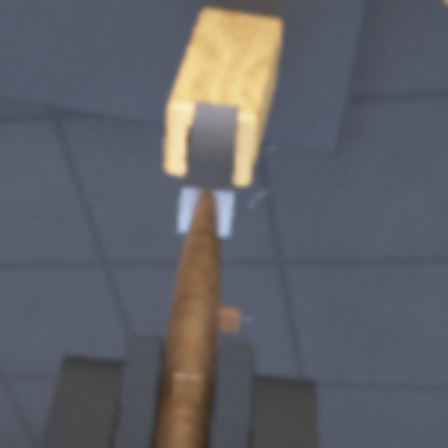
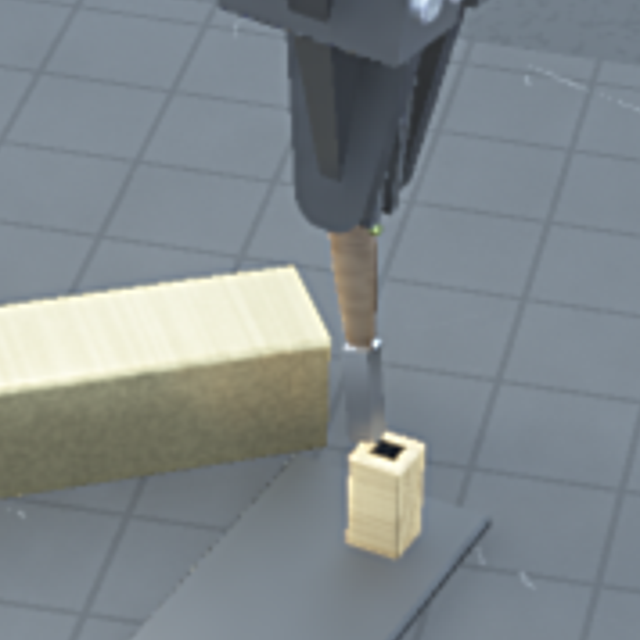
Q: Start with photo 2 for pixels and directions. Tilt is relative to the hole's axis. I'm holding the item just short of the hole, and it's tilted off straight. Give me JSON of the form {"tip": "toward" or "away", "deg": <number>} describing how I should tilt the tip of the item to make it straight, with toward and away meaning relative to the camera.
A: {"tip": "away", "deg": 11}
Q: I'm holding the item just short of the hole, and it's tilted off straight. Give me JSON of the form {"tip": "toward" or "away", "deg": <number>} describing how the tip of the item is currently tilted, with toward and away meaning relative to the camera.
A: {"tip": "toward", "deg": 11}
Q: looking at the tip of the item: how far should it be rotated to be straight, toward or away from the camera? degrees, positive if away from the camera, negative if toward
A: +11°
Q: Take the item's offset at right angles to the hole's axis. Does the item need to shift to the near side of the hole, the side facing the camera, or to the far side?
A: near
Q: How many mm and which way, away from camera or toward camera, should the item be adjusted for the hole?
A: 1.8 mm toward the camera.
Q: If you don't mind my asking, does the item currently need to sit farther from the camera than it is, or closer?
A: closer
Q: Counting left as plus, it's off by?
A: 2.8 mm
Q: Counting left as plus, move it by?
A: -2.8 mm
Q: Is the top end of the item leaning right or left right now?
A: Left
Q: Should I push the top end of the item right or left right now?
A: Right
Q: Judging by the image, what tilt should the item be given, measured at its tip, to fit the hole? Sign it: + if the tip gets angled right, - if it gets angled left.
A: -6°
